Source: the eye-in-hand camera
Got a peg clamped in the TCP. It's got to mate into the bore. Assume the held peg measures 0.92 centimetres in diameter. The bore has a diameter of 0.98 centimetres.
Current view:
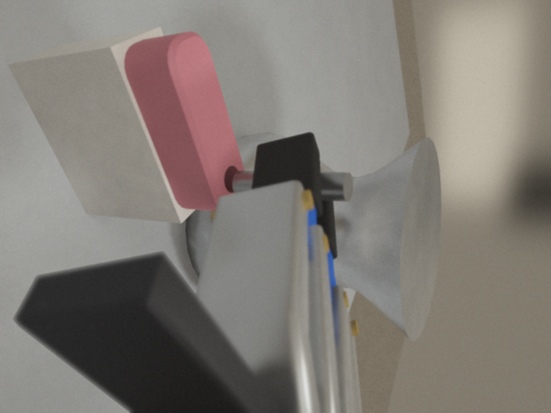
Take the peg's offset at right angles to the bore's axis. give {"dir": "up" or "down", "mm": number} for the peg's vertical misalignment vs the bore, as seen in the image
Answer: {"dir": "down", "mm": 1.4}
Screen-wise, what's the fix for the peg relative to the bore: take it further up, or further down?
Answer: Take it further up on the screen.
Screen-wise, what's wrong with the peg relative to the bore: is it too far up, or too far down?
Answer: It's too far down on the screen.
